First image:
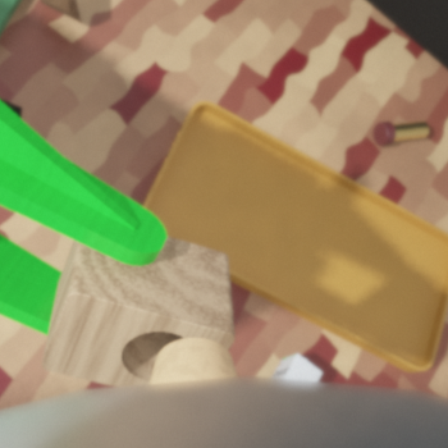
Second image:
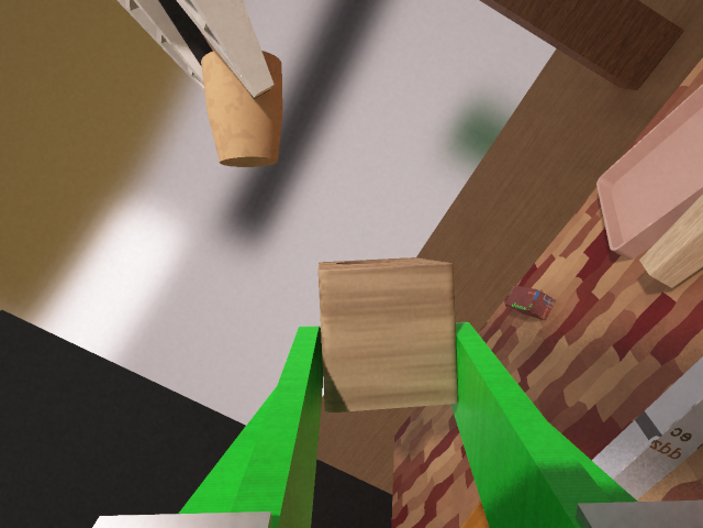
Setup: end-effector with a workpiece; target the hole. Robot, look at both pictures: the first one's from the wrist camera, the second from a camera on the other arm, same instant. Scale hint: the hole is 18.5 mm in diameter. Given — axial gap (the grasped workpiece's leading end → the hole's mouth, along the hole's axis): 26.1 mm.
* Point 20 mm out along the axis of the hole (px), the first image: [157, 428]
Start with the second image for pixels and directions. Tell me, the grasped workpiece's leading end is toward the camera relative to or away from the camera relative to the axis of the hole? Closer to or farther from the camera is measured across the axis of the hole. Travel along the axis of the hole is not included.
Toward
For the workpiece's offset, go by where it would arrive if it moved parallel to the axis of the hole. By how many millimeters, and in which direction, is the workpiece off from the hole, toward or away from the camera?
3.0 mm toward the camera
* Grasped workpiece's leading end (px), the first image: [194, 364]
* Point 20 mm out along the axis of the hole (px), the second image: [367, 184]
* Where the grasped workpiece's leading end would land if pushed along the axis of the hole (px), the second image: [254, 268]
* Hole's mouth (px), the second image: [371, 261]
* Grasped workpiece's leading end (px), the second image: [249, 162]
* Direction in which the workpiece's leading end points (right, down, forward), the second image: [0.06, 1.00, 0.04]
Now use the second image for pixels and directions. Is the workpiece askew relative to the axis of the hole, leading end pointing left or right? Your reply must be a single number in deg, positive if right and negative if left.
0.9
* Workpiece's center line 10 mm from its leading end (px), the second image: [246, 121]
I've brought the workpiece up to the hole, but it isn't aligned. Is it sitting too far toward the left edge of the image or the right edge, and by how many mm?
The left edge, 29.5 mm
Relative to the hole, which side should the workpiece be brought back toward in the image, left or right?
Right
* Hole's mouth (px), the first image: [159, 357]
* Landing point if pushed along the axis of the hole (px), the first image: [191, 268]
